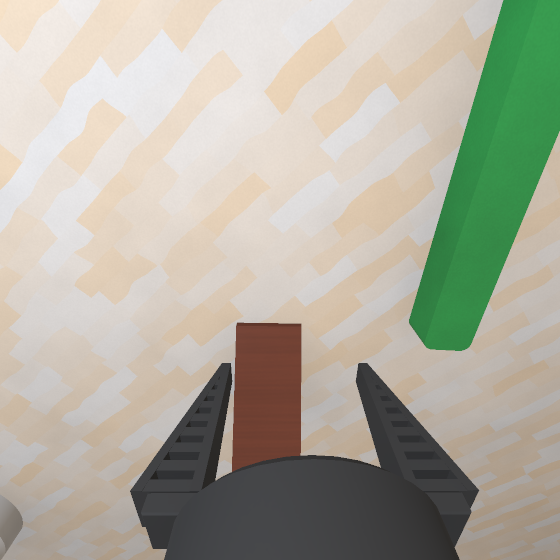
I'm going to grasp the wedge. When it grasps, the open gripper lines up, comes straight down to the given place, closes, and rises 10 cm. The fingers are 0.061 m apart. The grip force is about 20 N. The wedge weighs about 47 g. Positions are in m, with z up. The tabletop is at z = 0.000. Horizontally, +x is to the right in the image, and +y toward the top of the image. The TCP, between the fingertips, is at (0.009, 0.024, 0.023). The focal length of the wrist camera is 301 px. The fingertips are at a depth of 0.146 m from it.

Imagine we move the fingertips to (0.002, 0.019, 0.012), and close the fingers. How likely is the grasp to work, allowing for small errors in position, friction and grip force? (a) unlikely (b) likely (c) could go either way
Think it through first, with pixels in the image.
Open fingertips: (221, 365) and (337, 365)
Their height above the table: 0.012 m
Way in: clear.
The fingers overlap it by 0.006 m from their tips.
Width at the pads: 0.034 m
Once gripped, the pads press on it about 5° from head-on.
Weight: about 47 g
Center of mass: (267, 402), 0.023 m horizontally from the middle of where it's gripped
The pads can hold that.
Answer: b
